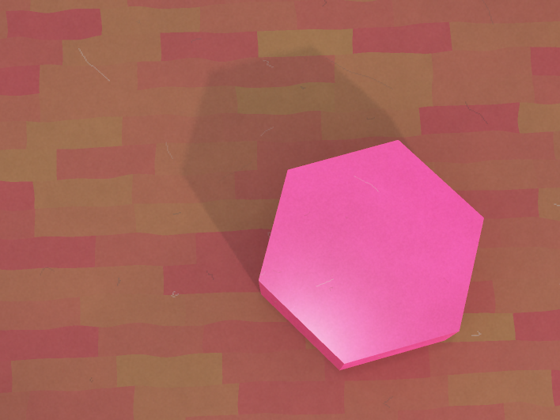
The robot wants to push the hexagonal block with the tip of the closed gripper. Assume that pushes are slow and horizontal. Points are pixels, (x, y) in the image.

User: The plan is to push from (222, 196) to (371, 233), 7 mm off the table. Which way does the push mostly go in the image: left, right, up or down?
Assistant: right

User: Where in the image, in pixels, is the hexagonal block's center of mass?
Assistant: (368, 257)

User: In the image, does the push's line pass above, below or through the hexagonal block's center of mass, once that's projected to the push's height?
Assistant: Above it

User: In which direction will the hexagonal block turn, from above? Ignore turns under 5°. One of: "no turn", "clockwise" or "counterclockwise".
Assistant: clockwise
